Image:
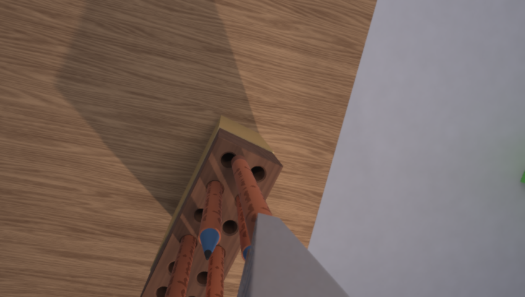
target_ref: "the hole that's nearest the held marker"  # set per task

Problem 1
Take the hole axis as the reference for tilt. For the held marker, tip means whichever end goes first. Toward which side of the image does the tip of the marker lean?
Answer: Left
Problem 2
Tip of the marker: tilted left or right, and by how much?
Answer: Left by 2°
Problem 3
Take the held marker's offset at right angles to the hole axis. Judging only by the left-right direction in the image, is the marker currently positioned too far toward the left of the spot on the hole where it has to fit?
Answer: No
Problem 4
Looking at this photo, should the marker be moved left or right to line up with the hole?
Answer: It should be moved left.
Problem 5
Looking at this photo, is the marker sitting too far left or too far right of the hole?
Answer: It's sitting too far right.
